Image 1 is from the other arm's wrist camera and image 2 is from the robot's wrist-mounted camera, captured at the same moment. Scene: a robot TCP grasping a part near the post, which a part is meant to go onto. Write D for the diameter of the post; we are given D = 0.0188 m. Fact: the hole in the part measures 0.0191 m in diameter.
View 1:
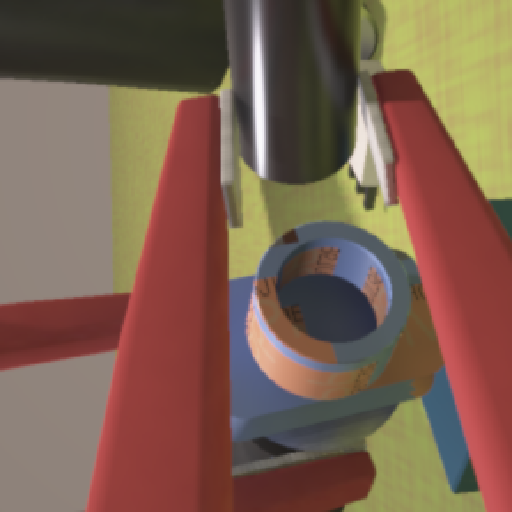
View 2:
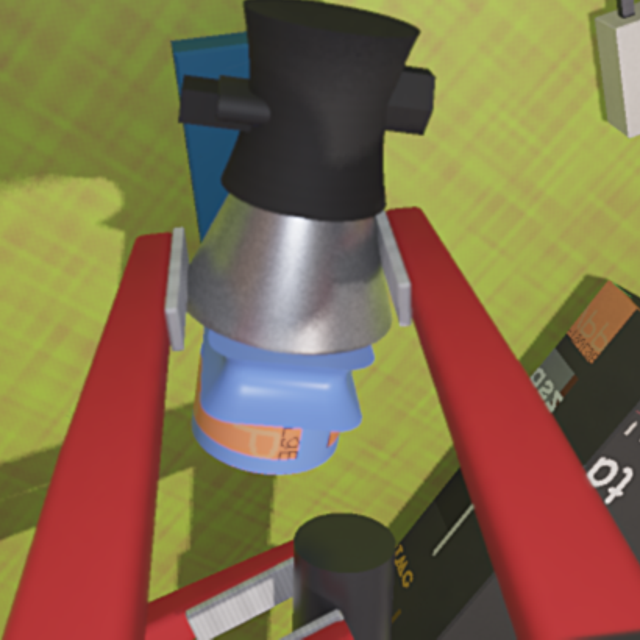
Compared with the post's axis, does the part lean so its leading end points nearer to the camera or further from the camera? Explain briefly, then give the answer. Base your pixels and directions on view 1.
Leading end at (333, 288)
50 mm back along its center line: (297, 403)
If it were straight, that would be at (331, 426)
The difference has a component of 21.1 px further from the camera
At about 4.68 px/mm, that's 21.1 / 4.68 = 4.5 mm
Its back end leans asin(4.5 / 50) = 5° that way, so its leading end points nearer to the camera
So: Nearer
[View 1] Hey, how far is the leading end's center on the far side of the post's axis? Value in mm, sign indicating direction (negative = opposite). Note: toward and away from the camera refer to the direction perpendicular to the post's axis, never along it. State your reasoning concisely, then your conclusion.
View 1: leading end at (333, 288), post at (296, 137)
View 2: leading end at (265, 430), post at (344, 541)
Let g be the gap along the axis, d the offset away from view 1's camera, and s the offset to the right in view 1
s ≈ 5.9 mm
In view 1 it looks 24.8 mm out along the axis: 0.65 g - 0.76 d + 0.02 s = 24.8
In view 2 it looks 18.1 mm out along the axis: 0.82 g + 0.24 d + 0.51 s = 18.1
Solving: g = 22.3 mm, d = -13.4 mm
So: -13.4
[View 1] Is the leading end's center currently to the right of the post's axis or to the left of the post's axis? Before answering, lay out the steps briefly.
Leading end at (333, 288), post at (296, 137)
Gap along the axis ≈ 22.2 mm
Pushed straight on, it lands at (335, 207)
Its miss has a component of 38.6 px to the right
Scale that way ≈ 6.6 px/mm
Offset = 38.6 / 6.6 = 5.8 mm
So: Right
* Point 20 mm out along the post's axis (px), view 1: (298, 214)
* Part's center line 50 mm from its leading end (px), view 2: (308, 161)
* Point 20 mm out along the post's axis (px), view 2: (348, 443)
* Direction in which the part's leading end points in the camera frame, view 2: [-0.16, 0.91, 0.39]
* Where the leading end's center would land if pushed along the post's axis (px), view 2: (264, 538)
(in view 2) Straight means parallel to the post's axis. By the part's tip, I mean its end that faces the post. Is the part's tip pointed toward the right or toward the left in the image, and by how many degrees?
Toward the left, 8°
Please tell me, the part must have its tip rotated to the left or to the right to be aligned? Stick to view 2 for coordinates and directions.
To the right.
